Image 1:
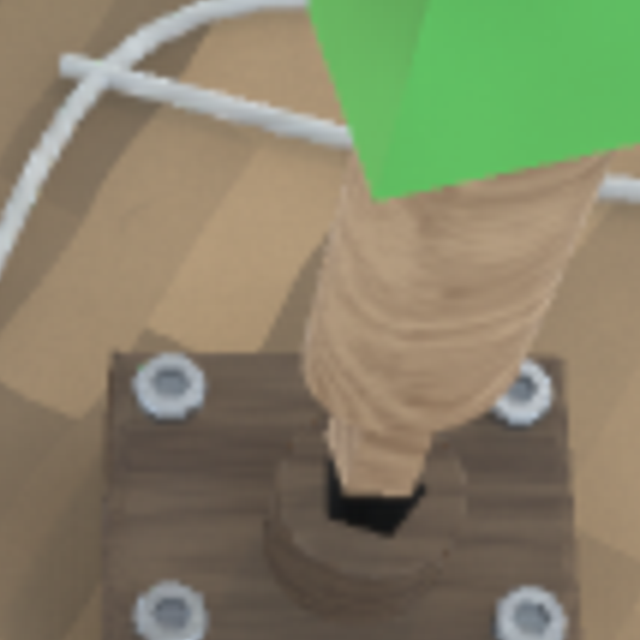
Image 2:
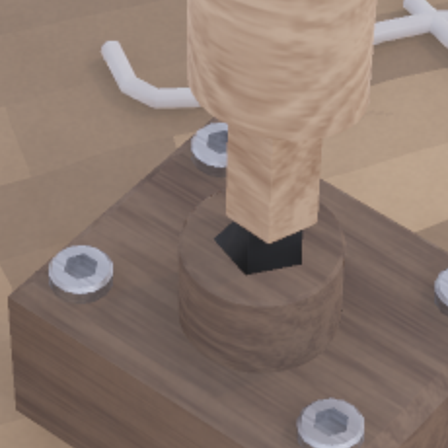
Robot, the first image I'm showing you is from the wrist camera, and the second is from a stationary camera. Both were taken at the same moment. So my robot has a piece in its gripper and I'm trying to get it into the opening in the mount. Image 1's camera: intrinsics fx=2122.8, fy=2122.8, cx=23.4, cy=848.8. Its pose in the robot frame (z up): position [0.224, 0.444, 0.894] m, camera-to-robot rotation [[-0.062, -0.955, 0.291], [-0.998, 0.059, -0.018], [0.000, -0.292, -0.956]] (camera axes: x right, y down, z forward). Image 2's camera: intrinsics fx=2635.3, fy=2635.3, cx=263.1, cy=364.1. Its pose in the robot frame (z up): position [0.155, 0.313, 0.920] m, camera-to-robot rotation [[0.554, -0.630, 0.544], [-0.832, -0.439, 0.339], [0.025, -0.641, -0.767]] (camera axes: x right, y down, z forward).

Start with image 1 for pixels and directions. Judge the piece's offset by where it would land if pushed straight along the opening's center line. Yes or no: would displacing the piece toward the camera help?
Yes
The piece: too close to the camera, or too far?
Too far
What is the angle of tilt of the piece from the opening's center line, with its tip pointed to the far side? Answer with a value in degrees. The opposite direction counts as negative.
0.0
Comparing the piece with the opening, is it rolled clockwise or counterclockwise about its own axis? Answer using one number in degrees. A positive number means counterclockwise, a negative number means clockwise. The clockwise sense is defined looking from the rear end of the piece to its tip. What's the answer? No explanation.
+15.0
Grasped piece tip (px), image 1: (377, 456)
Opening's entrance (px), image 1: (371, 489)
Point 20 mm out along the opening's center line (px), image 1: (411, 373)
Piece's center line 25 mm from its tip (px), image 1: (430, 299)
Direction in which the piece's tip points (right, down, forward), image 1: [0.00, 0.29, 0.96]
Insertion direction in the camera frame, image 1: [0.00, 0.29, 0.96]
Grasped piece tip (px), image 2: (272, 210)
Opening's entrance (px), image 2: (262, 241)
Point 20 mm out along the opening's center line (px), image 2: (267, 97)
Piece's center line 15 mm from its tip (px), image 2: (277, 102)
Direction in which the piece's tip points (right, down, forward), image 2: [-0.03, 0.64, 0.77]
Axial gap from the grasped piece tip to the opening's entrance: 3 mm
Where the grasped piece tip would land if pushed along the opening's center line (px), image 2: (271, 232)
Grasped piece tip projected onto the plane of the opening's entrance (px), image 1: (371, 473)
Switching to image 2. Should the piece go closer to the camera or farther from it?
Closer
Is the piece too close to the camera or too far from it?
Too far
